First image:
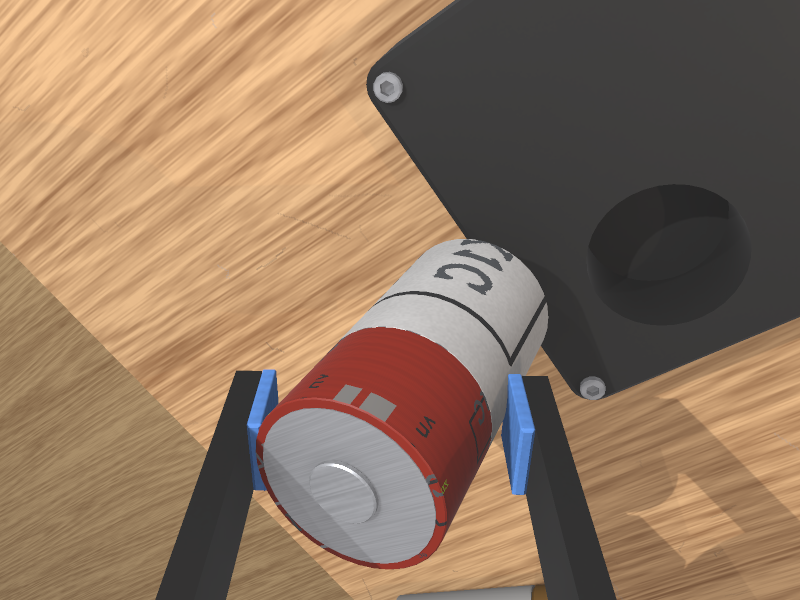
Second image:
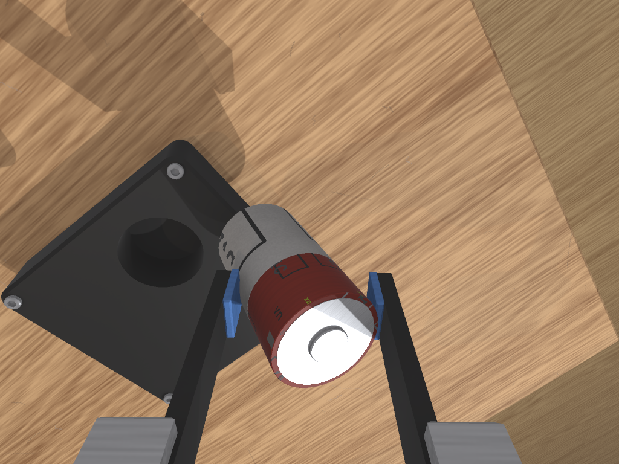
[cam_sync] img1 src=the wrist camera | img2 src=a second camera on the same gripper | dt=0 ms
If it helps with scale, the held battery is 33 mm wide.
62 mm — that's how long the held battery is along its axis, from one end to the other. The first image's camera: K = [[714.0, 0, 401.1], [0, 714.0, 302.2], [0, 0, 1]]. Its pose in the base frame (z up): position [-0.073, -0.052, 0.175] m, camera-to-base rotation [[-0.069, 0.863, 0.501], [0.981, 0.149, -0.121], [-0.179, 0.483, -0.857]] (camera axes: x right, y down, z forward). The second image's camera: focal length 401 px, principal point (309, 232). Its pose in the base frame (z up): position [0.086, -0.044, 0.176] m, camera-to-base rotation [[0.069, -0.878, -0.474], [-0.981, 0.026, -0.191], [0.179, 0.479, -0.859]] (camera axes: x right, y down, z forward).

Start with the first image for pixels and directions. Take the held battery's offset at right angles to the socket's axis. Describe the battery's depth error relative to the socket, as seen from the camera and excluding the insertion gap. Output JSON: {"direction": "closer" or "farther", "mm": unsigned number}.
{"direction": "farther", "mm": 3}

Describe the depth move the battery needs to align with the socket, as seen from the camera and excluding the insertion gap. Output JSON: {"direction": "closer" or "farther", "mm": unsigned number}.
{"direction": "closer", "mm": 3}

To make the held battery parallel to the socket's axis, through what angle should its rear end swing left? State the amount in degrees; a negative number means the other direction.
-13

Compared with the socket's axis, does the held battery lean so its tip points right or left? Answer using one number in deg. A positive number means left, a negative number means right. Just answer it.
-13
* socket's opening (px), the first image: (666, 258)
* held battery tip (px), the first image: (474, 307)
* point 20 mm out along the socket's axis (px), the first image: (680, 302)
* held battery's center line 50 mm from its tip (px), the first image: (376, 445)
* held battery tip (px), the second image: (259, 241)
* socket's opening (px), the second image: (161, 254)
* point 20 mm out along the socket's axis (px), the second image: (154, 281)
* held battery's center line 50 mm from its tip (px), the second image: (311, 318)
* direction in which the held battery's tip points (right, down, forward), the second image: [-0.41, -0.44, 0.80]
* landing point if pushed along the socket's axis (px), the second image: (257, 226)
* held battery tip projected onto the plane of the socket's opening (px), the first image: (479, 280)

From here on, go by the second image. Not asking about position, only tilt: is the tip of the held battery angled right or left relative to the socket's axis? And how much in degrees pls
left, 13°

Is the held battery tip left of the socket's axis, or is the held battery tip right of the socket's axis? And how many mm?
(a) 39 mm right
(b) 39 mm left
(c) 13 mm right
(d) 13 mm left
a

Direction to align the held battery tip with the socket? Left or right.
left
